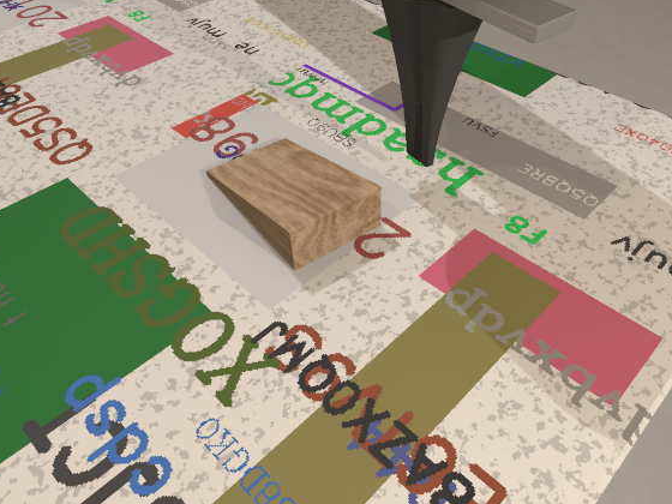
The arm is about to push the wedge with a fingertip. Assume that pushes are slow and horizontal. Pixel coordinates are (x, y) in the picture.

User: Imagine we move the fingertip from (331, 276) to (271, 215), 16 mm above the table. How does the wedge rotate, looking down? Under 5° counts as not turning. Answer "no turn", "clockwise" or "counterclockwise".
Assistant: clockwise
